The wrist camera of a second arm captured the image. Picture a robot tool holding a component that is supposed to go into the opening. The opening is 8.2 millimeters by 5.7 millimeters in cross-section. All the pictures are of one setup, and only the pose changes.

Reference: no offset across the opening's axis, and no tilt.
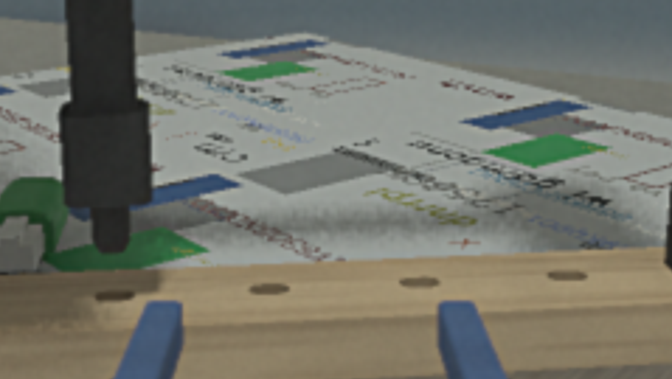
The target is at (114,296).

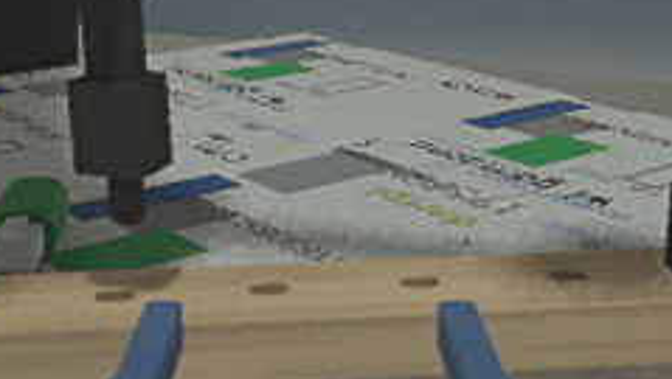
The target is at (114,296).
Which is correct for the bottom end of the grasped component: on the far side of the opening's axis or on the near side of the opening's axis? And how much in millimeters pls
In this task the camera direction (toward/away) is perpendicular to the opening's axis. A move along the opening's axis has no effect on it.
1 mm to the far side

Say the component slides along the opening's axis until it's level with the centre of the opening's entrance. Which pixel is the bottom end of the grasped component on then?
(132,293)

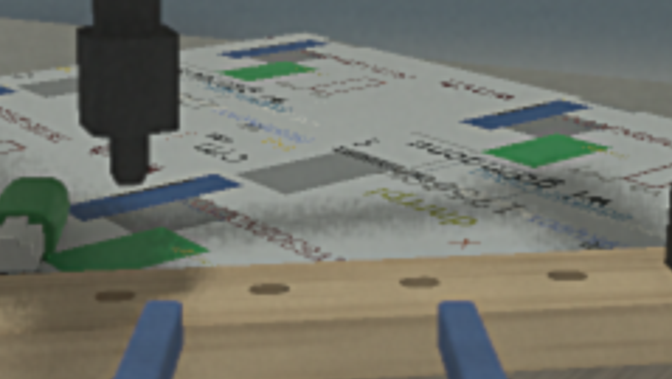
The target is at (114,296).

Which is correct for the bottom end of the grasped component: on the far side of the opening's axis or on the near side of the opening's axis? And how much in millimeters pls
8 mm to the near side

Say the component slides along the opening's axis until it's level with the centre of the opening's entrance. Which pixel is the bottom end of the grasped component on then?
(136,311)

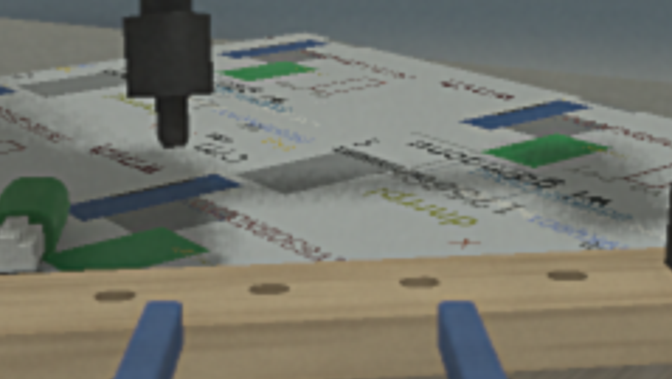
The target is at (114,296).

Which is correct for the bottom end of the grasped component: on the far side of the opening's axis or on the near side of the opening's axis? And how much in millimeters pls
31 mm to the far side

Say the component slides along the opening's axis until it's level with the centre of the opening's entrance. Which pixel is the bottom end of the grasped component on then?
(177,238)

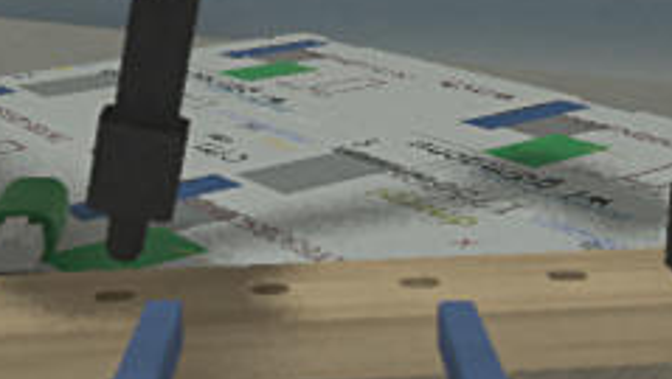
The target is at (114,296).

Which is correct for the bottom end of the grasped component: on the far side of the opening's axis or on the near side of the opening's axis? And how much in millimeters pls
1 mm to the near side

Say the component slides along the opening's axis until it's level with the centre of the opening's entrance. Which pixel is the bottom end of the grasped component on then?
(124,297)
